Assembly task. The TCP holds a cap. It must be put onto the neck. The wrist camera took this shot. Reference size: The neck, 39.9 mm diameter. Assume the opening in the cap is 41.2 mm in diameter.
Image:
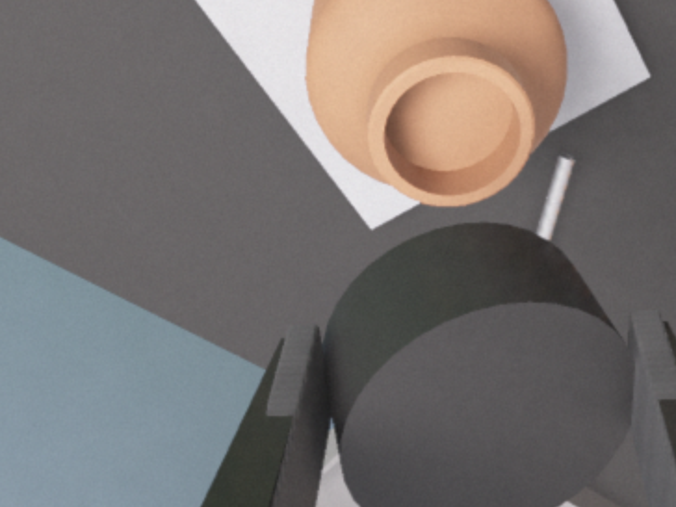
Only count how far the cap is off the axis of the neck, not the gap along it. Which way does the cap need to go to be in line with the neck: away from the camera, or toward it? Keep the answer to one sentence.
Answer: It needs to go toward the camera.
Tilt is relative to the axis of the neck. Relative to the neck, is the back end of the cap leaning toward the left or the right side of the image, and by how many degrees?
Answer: Toward the right side, 9 degrees
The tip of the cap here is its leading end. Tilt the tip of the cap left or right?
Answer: Right
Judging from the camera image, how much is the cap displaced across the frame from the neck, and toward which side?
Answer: 6.6 mm toward the left
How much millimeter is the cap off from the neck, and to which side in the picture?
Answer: 6.6 mm to the left
